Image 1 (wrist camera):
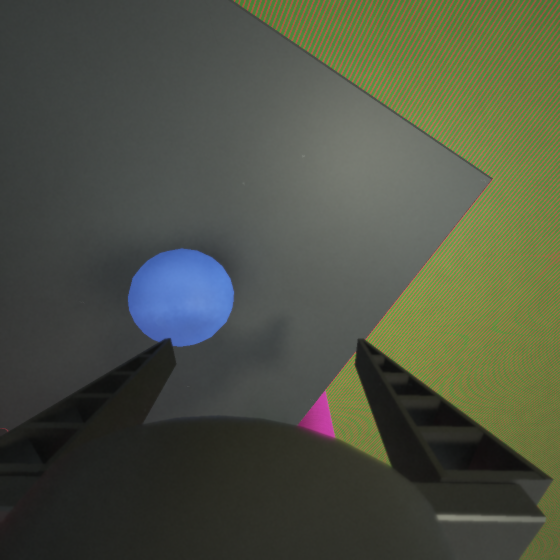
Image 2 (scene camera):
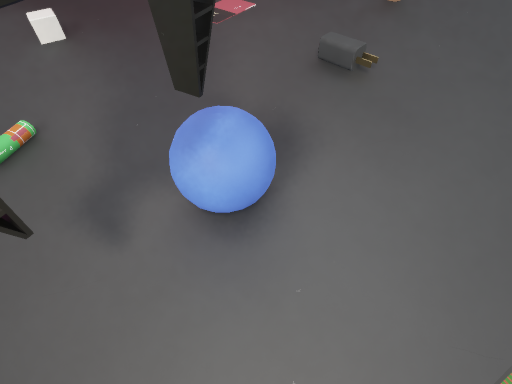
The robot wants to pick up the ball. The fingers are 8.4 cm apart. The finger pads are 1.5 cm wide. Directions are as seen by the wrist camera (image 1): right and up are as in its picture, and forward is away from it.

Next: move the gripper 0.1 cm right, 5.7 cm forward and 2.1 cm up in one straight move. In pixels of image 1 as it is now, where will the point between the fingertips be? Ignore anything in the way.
[271, 296]

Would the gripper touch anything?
Yes
